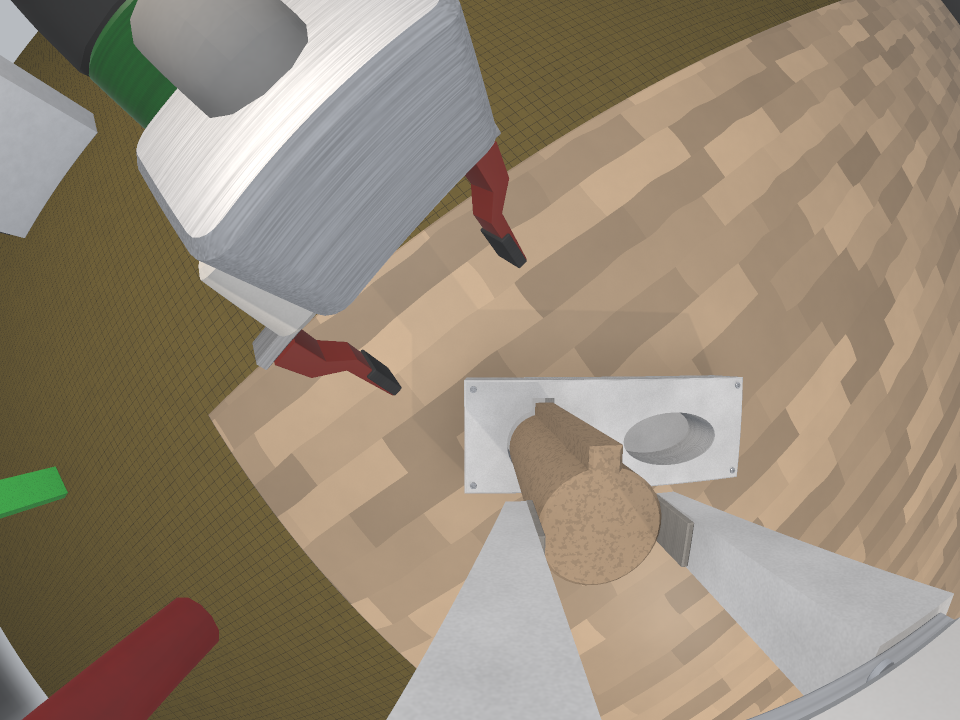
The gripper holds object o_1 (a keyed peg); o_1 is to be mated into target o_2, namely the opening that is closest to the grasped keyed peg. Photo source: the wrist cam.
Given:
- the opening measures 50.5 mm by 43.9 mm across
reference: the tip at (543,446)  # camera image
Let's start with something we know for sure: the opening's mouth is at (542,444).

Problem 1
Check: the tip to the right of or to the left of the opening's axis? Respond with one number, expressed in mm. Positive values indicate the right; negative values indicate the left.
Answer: 0.0

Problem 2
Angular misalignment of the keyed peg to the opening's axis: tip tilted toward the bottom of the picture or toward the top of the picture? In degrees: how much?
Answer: 0°

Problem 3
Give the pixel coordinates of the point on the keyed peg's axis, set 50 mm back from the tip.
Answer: (557,467)

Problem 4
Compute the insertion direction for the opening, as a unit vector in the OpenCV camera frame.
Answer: [0.01, 0.01, 1.00]

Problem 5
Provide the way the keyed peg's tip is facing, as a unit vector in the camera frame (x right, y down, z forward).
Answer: [0.01, 0.01, 1.00]

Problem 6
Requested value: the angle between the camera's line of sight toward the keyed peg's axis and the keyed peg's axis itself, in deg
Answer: 15°

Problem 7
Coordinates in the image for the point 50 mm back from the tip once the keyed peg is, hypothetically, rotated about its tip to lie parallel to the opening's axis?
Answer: (557,467)

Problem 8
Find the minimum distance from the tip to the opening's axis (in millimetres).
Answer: 1.3 mm
